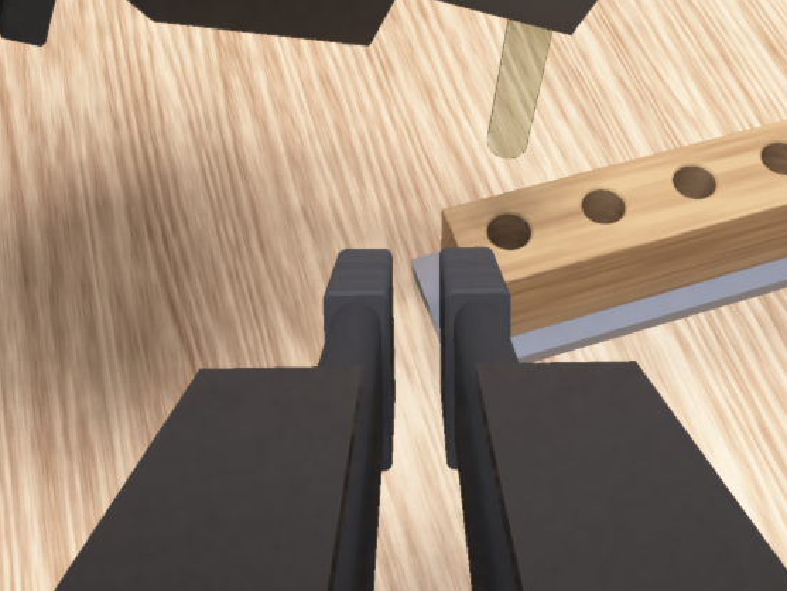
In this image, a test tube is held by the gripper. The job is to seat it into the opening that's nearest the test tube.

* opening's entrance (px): (509, 230)
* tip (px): (506, 145)
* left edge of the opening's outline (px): (487, 228)
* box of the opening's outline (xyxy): [486, 213, 531, 248]
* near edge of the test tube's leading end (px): (504, 158)
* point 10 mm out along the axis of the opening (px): (511, 209)
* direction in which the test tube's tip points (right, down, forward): [-0.08, 0.56, 0.83]
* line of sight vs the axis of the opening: 37°
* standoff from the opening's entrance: 40 mm
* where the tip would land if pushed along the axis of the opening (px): (496, 239)
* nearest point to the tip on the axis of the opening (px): (521, 136)

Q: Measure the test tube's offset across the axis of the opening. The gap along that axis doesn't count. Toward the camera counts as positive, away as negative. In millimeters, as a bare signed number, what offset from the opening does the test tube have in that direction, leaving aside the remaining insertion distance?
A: 3

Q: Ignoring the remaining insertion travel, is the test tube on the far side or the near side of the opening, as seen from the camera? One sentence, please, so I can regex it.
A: It is on the near side.

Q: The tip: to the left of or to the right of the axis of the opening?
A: left

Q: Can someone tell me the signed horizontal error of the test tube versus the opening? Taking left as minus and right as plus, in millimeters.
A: -3 mm

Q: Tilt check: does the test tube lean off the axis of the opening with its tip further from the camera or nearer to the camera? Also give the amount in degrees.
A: 3° nearer

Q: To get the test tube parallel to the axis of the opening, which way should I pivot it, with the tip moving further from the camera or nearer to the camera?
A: further
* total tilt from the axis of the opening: 5°
